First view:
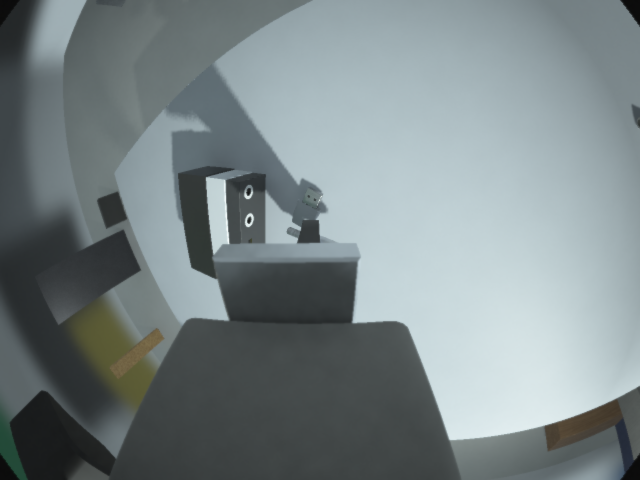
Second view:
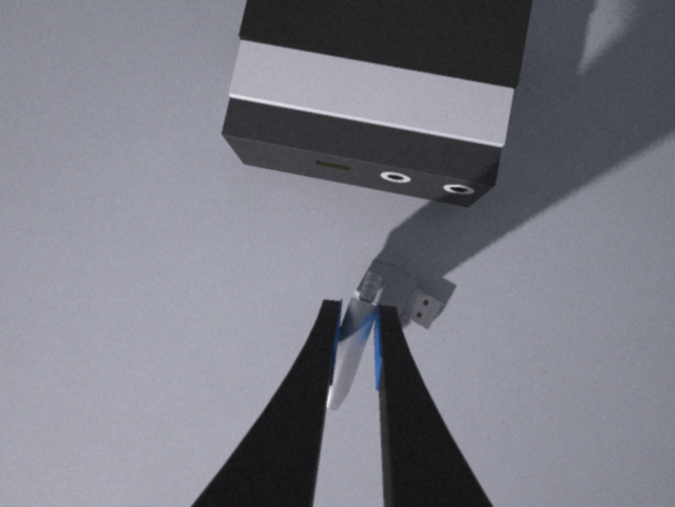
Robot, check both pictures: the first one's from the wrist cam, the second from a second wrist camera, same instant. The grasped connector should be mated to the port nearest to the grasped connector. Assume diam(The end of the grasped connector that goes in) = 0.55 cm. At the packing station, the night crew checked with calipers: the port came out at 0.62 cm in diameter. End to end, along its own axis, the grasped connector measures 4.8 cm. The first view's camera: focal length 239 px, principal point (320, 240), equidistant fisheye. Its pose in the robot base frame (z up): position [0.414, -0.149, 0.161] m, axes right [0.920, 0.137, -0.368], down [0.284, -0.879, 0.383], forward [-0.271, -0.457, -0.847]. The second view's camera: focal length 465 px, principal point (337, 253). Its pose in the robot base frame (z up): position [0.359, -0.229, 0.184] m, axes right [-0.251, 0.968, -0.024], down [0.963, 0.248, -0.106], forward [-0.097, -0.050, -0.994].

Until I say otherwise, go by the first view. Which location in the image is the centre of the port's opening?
(249, 220)
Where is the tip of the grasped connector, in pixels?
(288, 230)
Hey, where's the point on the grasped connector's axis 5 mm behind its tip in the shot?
(294, 232)
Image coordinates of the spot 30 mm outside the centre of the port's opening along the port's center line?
(282, 228)
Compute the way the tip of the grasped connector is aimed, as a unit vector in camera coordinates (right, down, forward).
[-0.90, -0.37, 0.23]
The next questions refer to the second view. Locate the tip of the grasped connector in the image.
(375, 271)
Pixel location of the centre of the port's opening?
(395, 177)
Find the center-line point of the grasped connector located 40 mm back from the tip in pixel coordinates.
(336, 383)
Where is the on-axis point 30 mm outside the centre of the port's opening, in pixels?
(379, 260)
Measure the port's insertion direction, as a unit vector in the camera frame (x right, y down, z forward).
[0.20, -0.98, 0.10]
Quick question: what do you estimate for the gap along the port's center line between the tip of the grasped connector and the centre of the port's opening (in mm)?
34.0 mm
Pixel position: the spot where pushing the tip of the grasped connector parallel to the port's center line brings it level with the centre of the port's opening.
(394, 177)
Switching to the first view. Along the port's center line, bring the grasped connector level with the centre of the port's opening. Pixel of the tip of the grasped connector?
(249, 220)
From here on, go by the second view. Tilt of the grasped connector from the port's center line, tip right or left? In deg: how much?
right, 9°
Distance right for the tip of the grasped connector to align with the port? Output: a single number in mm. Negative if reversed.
0.5
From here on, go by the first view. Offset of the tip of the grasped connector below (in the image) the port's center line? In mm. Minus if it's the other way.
0.2
